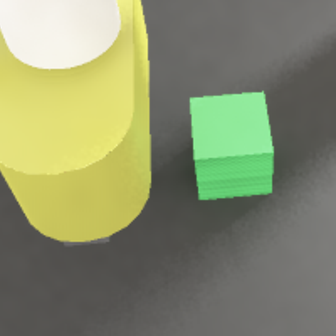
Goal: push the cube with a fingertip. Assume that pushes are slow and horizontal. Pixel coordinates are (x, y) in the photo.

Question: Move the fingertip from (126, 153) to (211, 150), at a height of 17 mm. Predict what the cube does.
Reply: It slides along with almost no turn.
